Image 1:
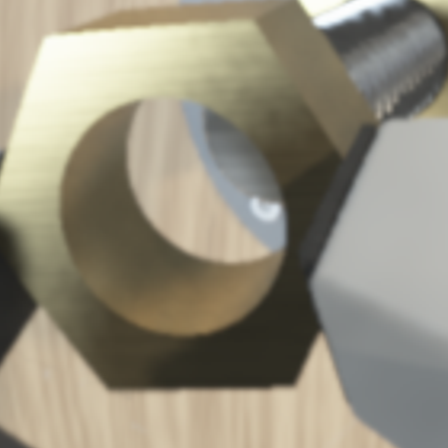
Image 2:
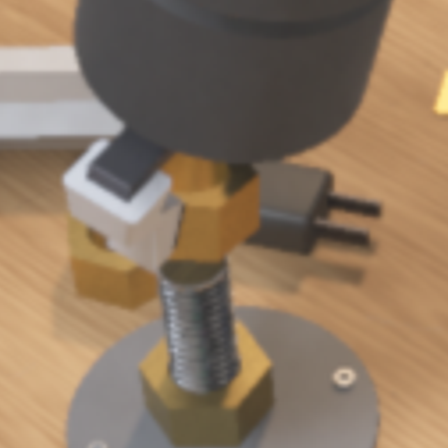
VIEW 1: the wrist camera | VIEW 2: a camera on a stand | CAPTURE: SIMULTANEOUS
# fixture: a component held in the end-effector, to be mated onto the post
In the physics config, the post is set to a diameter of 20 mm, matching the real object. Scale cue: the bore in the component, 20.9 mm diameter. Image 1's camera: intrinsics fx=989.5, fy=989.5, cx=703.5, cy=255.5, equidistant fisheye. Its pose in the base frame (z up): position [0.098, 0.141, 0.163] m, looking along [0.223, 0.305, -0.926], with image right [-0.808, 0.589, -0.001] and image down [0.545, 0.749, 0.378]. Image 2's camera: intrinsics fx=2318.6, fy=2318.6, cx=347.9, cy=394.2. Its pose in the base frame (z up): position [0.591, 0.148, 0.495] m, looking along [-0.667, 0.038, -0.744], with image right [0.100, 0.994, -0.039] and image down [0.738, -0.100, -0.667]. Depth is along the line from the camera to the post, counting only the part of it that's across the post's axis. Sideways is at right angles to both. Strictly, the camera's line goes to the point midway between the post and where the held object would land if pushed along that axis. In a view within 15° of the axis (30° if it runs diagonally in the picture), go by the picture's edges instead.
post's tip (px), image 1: [274, 126]
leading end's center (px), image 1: [222, 163]
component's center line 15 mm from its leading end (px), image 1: [175, 212]
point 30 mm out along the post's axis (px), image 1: [139, 220]
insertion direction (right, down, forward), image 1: [0.00, -0.38, 0.93]
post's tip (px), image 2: [192, 261]
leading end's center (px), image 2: [188, 224]
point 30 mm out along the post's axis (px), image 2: [181, 178]
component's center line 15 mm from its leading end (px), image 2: [187, 176]
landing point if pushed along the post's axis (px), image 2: [192, 261]
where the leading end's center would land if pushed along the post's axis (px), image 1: [275, 127]
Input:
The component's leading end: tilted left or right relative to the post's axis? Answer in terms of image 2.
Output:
left
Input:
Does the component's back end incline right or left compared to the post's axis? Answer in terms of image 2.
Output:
right
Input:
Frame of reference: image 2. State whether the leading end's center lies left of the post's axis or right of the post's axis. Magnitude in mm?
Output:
right, 0.2 mm
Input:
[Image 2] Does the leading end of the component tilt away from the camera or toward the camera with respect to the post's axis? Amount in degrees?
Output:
toward, 8°
